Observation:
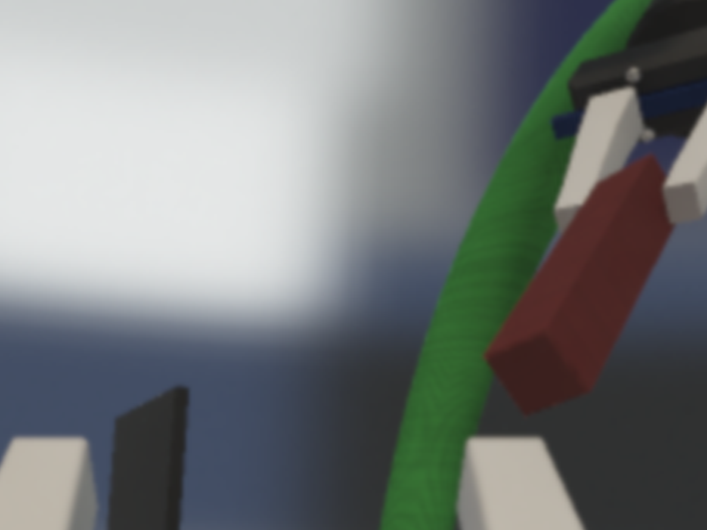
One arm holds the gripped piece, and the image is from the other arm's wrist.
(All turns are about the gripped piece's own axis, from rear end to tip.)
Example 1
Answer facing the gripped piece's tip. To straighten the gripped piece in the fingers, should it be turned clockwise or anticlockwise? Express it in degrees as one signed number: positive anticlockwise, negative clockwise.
-17.4
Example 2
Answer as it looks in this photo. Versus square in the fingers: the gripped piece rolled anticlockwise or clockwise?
anticlockwise
